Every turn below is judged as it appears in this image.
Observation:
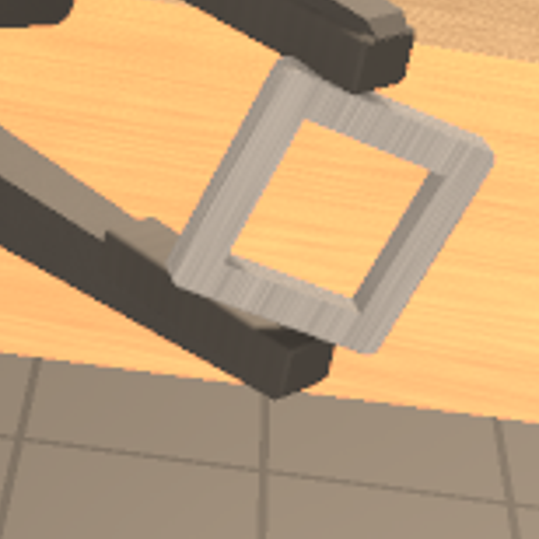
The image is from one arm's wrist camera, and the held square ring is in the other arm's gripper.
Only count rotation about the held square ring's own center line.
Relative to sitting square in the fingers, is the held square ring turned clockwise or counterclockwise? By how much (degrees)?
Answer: clockwise, 18.2°
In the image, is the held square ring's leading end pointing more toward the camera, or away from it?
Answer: toward
